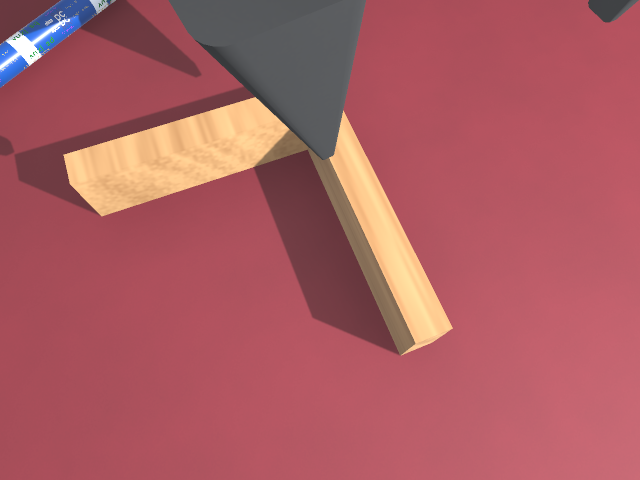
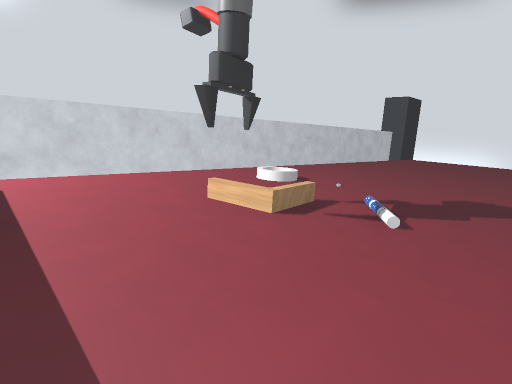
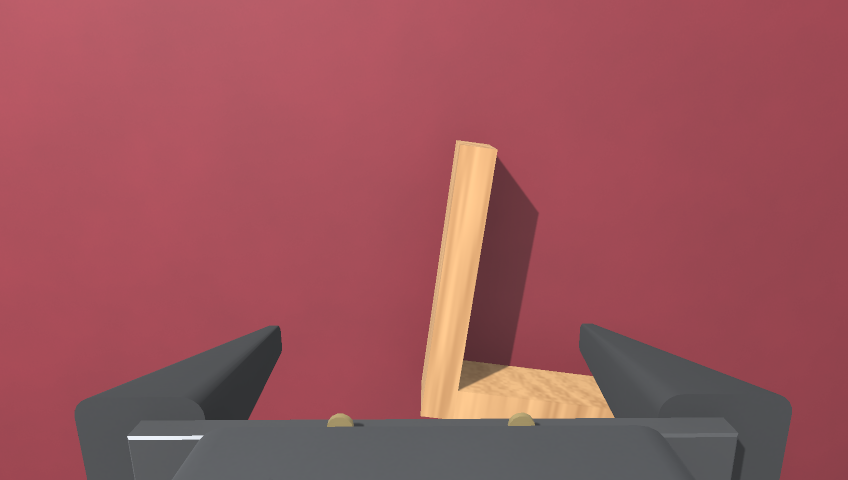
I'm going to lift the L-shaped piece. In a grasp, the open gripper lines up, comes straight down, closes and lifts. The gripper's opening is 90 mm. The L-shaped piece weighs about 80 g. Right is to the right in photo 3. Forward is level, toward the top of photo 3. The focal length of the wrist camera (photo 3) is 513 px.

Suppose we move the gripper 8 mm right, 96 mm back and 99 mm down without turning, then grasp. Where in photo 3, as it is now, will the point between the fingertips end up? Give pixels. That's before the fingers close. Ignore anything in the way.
(443, 422)

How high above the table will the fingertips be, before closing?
17 mm

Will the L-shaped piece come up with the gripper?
No.

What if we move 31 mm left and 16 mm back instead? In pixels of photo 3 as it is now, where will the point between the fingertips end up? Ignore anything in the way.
(329, 383)

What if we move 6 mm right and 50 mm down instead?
(445, 283)

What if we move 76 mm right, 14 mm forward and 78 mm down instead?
(601, 231)

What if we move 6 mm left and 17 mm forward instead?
(411, 283)

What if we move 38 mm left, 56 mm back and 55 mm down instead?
(341, 400)

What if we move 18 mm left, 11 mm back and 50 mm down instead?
(385, 309)

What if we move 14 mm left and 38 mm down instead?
(391, 293)

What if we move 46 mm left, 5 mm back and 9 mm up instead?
(271, 365)
